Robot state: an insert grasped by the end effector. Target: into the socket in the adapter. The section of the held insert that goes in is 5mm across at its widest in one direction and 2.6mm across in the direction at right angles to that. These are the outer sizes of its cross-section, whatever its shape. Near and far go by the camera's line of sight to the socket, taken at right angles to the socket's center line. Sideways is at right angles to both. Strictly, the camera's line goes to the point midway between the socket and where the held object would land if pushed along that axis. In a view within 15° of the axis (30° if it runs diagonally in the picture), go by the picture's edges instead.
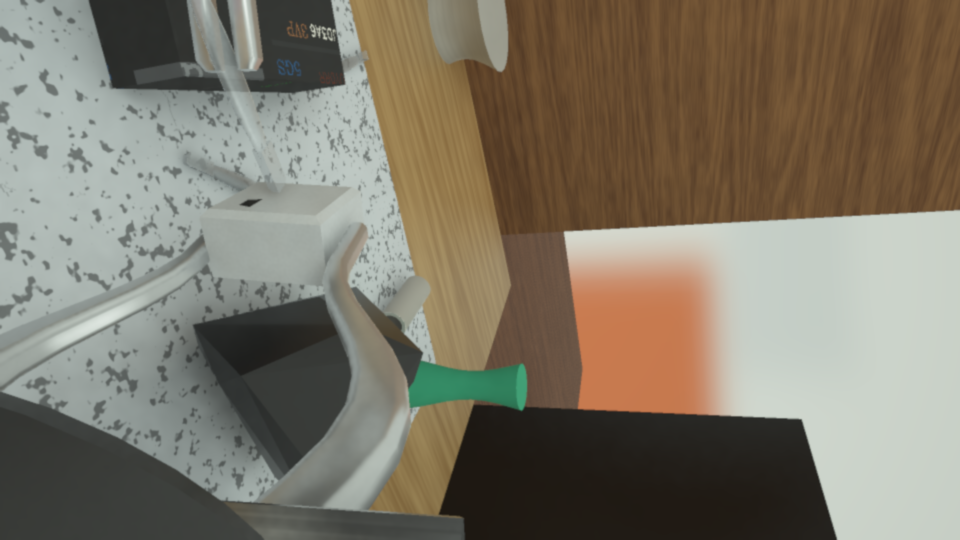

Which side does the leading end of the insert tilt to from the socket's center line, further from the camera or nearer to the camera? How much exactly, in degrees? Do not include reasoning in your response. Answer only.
further, 14.8°

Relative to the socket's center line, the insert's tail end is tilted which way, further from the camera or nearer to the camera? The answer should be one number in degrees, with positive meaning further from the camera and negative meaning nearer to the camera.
-14.8

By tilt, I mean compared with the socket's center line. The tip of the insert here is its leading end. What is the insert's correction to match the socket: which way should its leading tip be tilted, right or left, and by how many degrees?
Left, 11.9 degrees

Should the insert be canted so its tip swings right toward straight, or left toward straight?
Left

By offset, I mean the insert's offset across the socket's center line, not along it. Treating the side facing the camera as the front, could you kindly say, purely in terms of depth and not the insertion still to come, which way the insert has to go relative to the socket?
Toward the front

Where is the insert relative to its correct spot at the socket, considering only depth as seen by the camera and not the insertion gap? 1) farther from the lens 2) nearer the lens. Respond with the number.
1
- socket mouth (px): (249, 202)
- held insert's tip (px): (278, 188)
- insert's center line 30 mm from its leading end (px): (225, 61)
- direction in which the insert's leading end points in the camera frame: [0.09, 0.72, 0.69]
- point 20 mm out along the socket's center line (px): (232, 111)
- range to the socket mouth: 13.4 cm
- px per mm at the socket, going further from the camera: 1.3
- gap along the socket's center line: 1.6 mm
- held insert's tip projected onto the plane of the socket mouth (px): (279, 194)
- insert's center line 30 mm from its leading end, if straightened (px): (256, 49)
